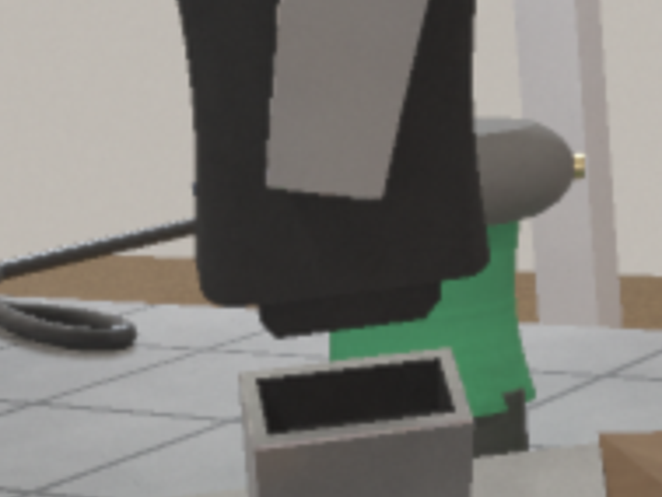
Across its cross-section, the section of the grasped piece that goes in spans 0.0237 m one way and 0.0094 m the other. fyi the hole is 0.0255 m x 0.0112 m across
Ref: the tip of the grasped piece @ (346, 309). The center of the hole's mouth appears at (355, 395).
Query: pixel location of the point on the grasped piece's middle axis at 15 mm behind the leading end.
(341, 223)
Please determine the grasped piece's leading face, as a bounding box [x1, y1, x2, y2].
[268, 280, 425, 339]
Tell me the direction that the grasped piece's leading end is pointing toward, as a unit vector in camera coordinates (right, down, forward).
[-0.07, 0.65, 0.75]
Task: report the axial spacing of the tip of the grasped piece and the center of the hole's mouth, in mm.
11.5 mm
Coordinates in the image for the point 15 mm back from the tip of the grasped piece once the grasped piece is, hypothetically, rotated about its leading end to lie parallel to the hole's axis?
(344, 221)
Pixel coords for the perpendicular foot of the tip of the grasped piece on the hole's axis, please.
(354, 332)
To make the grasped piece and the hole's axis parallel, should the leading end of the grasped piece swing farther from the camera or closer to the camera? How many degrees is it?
Closer, 1°
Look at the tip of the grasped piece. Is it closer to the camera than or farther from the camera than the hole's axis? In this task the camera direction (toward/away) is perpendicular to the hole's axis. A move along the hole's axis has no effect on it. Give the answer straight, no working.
Farther
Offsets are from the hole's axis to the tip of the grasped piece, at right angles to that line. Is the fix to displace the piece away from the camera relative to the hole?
No
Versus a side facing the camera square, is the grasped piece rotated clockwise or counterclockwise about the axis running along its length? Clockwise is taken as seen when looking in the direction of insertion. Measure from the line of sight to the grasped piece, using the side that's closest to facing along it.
Counterclockwise
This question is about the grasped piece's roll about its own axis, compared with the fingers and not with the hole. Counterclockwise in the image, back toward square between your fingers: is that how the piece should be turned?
No
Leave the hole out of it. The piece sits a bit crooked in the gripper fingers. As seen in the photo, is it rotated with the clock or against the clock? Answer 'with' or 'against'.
against
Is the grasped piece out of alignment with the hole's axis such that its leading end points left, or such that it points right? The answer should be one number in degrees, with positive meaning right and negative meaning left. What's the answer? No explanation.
+2
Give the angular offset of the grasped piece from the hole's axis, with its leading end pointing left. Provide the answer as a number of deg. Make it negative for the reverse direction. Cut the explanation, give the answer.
-2
